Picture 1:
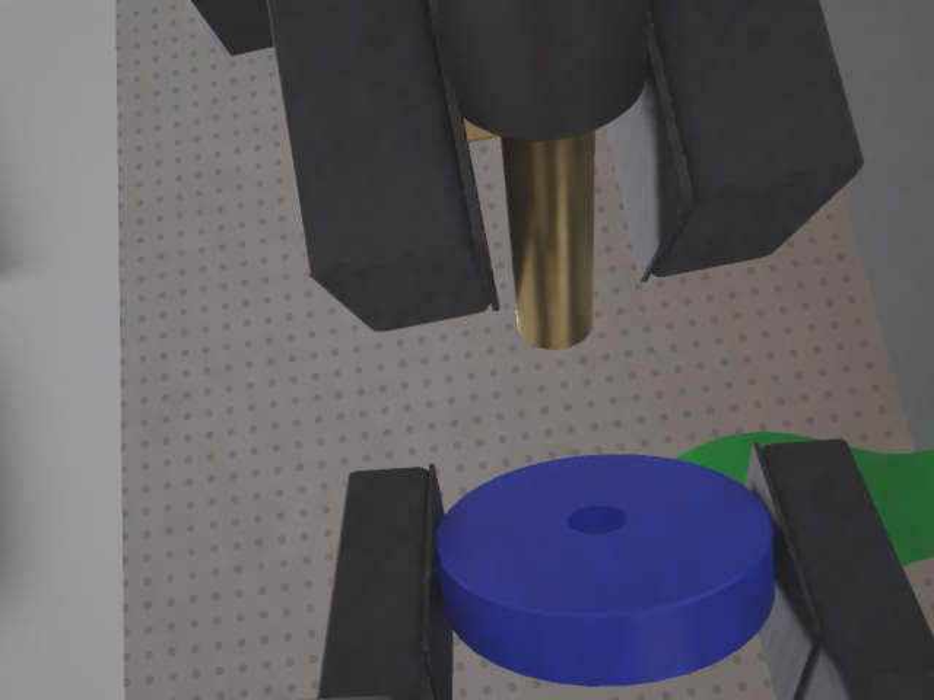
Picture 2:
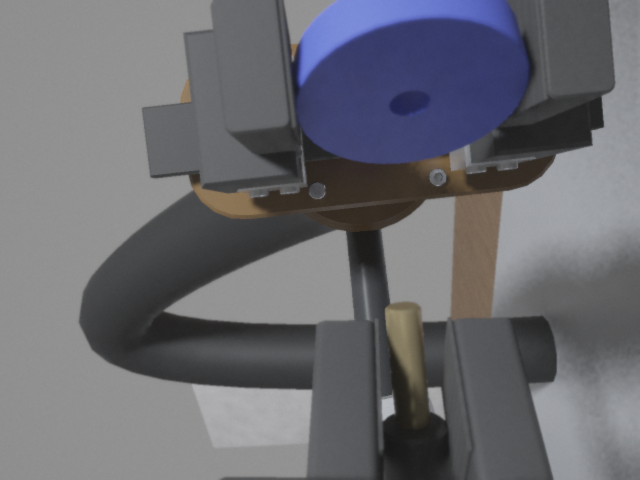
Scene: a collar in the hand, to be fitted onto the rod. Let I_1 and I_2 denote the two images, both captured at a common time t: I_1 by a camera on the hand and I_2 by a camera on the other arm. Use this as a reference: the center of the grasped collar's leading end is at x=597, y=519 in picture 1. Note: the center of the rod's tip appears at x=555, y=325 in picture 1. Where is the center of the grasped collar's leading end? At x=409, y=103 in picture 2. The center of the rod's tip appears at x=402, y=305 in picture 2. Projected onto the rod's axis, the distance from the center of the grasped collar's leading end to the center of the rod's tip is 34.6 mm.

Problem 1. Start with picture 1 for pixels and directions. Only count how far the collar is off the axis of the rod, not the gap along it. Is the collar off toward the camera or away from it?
away
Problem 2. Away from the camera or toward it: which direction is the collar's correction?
Toward the camera.
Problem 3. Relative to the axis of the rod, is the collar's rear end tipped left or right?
right
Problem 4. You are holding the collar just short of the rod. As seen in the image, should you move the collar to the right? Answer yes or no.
No
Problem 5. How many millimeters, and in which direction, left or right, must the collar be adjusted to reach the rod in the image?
3.9 mm, left
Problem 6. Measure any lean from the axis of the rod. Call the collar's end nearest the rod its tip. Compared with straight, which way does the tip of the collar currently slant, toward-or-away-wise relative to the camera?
Away from the camera
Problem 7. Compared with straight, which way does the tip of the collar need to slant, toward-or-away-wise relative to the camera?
Toward the camera
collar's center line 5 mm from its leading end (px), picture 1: x=600, y=557
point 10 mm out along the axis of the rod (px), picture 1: x=558, y=398
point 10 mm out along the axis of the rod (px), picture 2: x=397, y=250
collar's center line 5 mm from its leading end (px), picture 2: x=406, y=79
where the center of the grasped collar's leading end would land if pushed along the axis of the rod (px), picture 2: x=426, y=305
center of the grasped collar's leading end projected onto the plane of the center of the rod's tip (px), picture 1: x=601, y=311
